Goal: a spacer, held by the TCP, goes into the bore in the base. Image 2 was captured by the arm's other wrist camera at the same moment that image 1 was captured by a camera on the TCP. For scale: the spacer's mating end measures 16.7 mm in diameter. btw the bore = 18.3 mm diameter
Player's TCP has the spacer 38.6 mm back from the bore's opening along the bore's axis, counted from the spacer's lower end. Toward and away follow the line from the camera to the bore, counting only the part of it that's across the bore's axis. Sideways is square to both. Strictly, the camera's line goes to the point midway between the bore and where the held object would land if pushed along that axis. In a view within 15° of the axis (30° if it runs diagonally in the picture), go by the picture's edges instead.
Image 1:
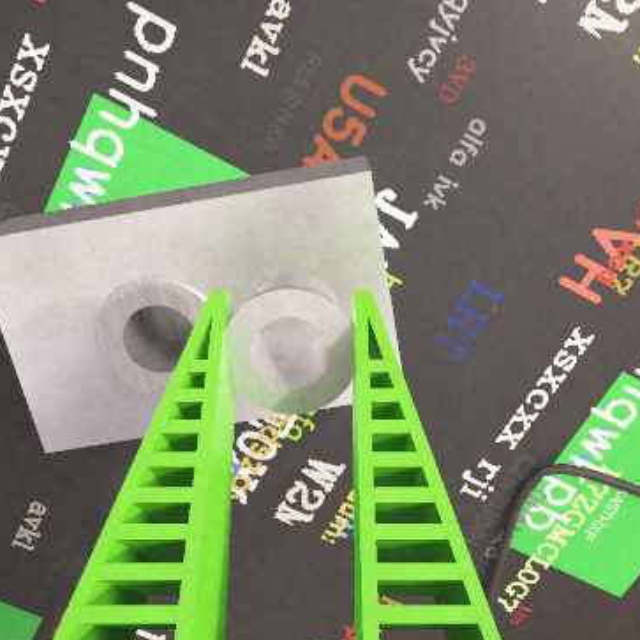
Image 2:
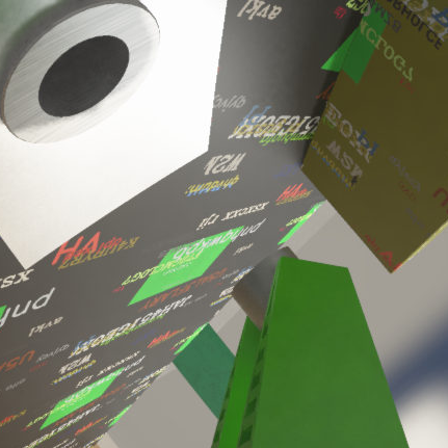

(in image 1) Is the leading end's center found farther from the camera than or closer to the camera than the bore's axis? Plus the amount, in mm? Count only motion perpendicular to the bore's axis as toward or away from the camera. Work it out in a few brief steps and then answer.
Image 1: leading end at (295, 314), bore at (159, 339)
Image 2: leading end at (260, 271), bore at (84, 77)
Let g be the gap along the axis, d the offset away from image 1's camera, and s the offset to the right in image 1
s ≈ 25.3 mm
In image 1 it looks -15.3 mm out along the axis: 0.45 g + 0.88 d - 0.14 s = -15.3
In image 2 it looks 55.7 mm out along the axis: 0.8 g - 0.43 d + 0.41 s = 55.7
Solving: g = 38.8 mm, d = -33.2 mm
Final answer: Closer, 33.2 mm
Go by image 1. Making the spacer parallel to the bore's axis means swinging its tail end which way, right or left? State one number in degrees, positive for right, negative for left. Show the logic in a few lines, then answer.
Leading end at (295, 314)
10 mm back along its center line: (292, 335)
If it were straight, that would be at (293, 335)
The difference has a component of 0.6 px left
At about 5.71 px/mm, that's 0.6 / 5.71 = 0.1 mm
Its tail end leans asin(0.1 / 10) = 1° that way, so its leading end points right
Final answer: 1
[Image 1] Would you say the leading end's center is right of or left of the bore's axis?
Right
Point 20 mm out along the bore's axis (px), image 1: (140, 375)
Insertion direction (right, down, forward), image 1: [-0.01, -0.34, 0.94]
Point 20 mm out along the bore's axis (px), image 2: (145, 157)
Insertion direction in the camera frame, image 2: [-0.64, -0.76, 0.10]
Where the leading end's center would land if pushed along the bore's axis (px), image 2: (160, 148)
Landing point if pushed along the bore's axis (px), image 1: (301, 254)
